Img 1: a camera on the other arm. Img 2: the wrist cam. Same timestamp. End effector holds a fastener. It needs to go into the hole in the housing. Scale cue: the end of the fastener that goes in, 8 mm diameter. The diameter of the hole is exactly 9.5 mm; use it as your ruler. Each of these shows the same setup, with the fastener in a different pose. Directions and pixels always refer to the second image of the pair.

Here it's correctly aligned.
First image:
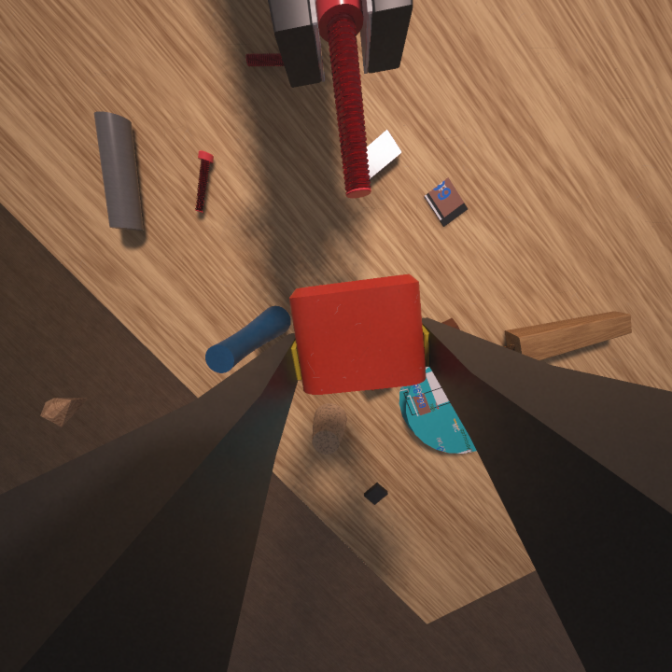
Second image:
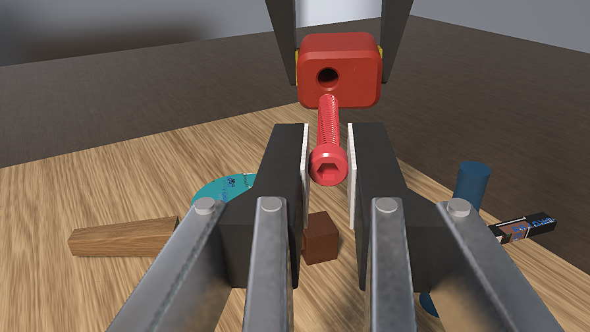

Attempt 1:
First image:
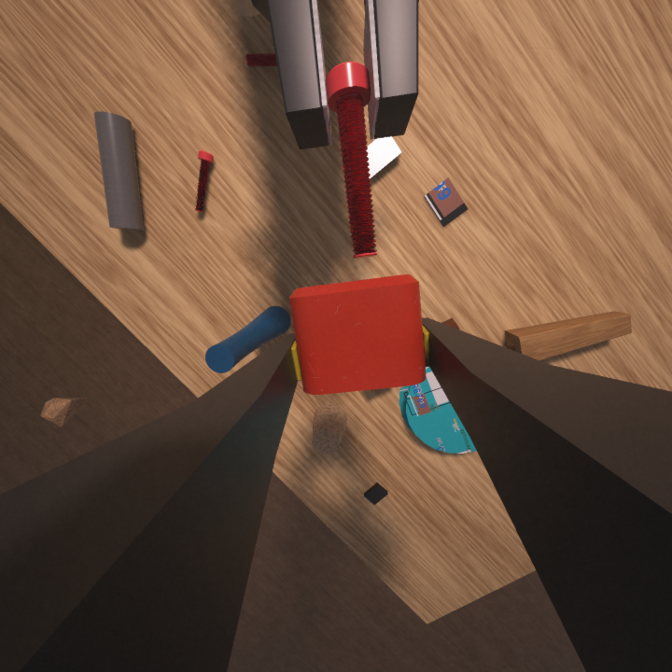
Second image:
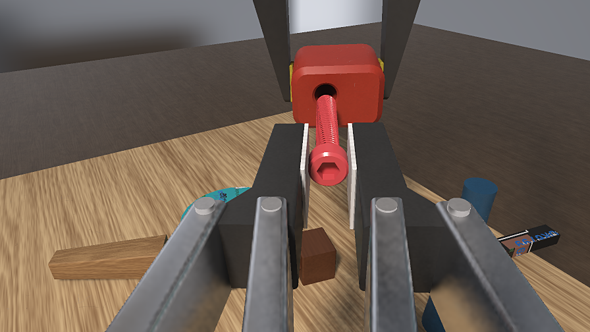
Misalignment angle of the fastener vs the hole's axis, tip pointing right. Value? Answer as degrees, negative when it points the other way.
0
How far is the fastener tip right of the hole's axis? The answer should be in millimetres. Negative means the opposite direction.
0.0
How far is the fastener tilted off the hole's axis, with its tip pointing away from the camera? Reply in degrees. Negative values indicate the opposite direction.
0
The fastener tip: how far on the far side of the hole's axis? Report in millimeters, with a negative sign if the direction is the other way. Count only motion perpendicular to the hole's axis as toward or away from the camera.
0.4
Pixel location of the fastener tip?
(326, 103)
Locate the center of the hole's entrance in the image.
(325, 95)
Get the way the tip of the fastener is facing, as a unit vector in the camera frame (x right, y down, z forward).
[0.05, -0.55, 0.83]

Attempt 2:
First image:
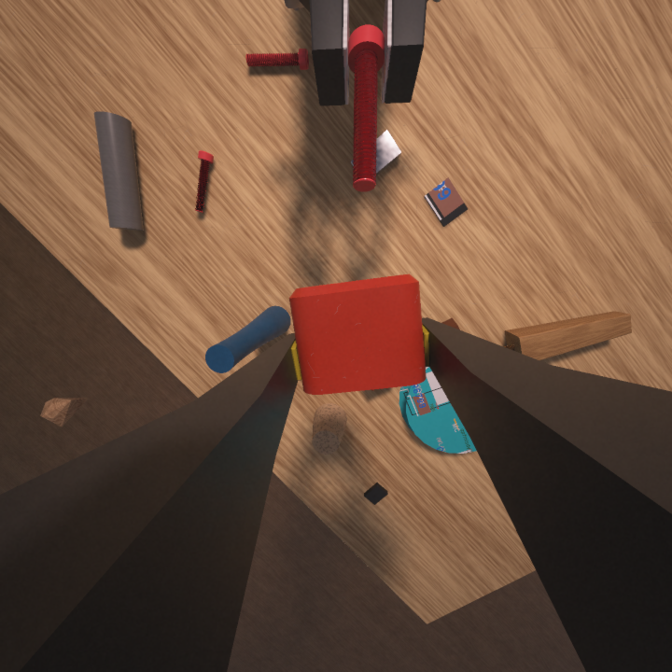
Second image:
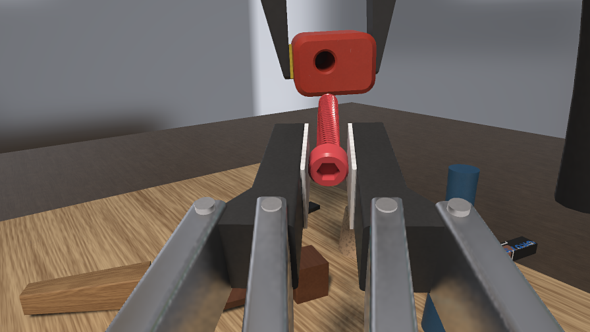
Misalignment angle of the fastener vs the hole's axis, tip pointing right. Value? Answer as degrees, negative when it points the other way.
7
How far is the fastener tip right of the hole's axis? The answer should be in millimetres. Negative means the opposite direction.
-2.2
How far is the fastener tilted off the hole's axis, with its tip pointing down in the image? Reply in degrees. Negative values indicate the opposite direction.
-13
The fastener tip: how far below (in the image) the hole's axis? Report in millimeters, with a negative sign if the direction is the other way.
12.3
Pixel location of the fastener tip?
(328, 102)
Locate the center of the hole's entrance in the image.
(325, 62)
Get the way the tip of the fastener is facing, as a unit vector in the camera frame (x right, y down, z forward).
[0.07, -0.56, 0.82]

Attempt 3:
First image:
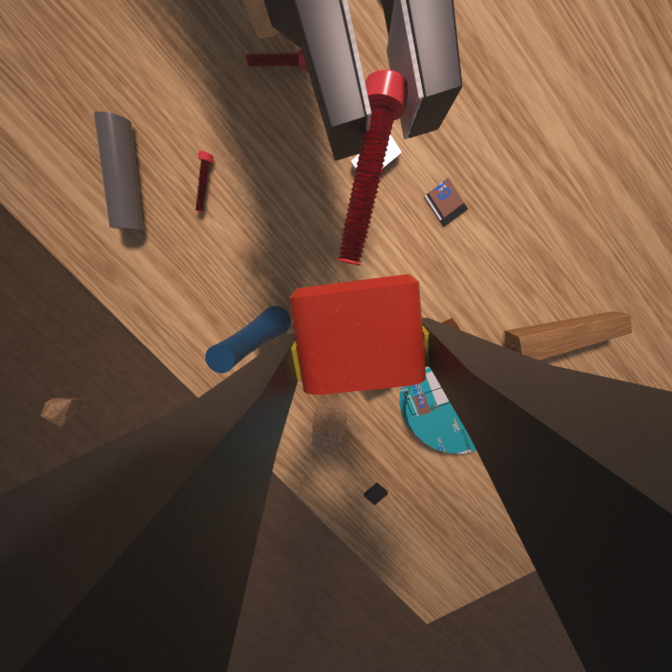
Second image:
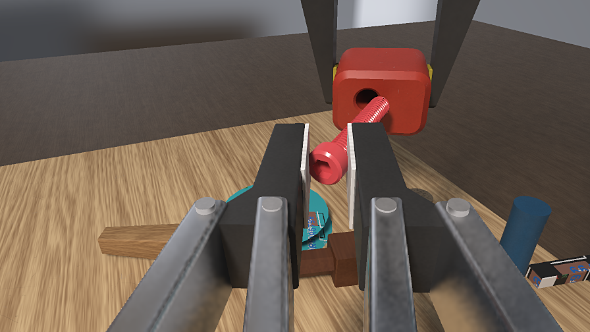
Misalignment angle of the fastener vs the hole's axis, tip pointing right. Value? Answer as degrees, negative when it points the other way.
19
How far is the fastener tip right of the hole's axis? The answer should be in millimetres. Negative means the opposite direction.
5.3
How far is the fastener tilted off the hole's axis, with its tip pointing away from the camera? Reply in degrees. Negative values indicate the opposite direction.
-1
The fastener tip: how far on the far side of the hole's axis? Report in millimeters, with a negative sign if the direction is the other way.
-1.0
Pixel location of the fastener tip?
(380, 105)
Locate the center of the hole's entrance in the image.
(367, 101)
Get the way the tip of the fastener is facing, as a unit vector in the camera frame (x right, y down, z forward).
[0.51, -0.51, 0.69]

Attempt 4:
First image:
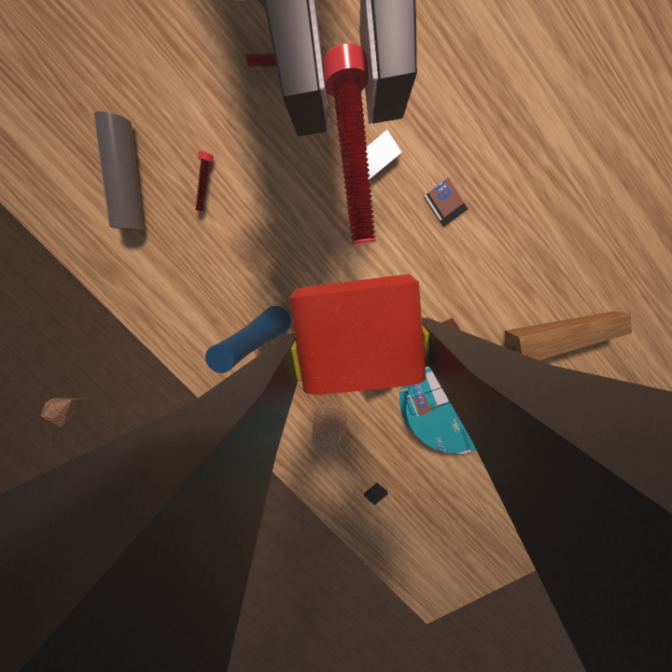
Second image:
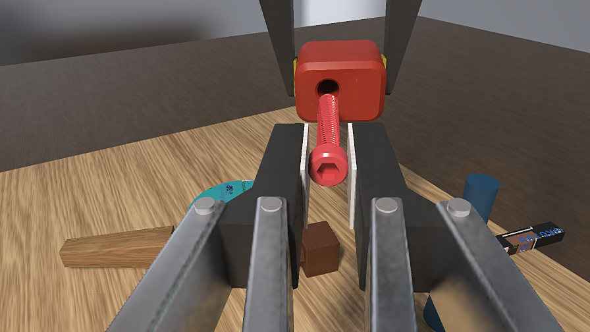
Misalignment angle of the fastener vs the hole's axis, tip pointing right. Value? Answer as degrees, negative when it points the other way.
0
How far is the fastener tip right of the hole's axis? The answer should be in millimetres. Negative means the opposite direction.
0.0
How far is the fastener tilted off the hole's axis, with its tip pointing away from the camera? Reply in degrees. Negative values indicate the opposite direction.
0
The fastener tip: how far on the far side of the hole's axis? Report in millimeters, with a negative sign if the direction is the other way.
0.1
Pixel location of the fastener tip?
(328, 102)
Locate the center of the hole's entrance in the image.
(328, 91)
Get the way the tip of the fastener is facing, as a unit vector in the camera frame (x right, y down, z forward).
[0.07, -0.56, 0.82]
